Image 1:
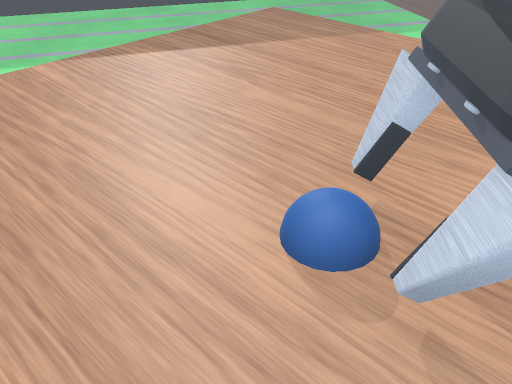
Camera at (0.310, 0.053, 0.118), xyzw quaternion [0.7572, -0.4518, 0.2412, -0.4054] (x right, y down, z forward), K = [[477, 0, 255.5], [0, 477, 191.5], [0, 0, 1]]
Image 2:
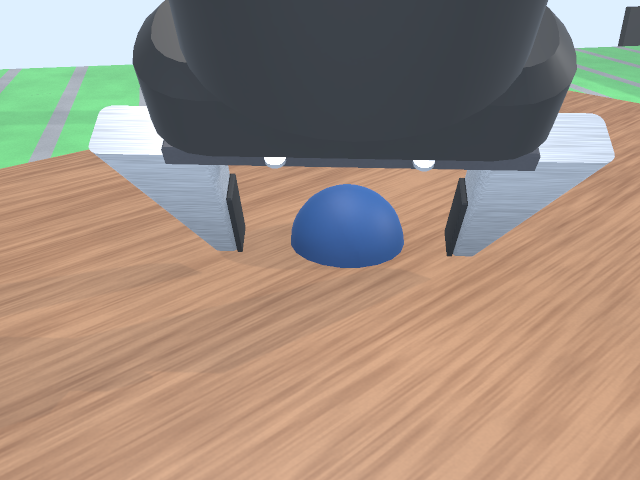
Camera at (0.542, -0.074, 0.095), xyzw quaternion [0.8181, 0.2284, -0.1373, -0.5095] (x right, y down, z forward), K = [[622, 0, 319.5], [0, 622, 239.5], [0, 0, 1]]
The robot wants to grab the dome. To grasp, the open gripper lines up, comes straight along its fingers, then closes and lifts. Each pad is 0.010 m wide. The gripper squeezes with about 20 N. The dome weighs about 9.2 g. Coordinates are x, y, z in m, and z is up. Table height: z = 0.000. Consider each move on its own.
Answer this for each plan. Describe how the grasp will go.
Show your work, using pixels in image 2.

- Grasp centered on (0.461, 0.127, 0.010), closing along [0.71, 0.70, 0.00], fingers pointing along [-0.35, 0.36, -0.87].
Open fingertips: (326, 196) and (487, 183)
Their height above the table: 0.010 m
Way in: a finger hits the dome at (333, 187).
Answer: A finger hits the dome on the way in.

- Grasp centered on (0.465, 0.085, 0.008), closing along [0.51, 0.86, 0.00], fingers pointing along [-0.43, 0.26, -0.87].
Open fingertips: (277, 264) and (447, 223)
Their height above the table: 0.008 m
Way in: clear.
The fingers overlap it by 0.002 m from their tips.
They only catch its edge, so the first finger pushes it aside.
Answer: A finger catches its edge, and pushes it aside.
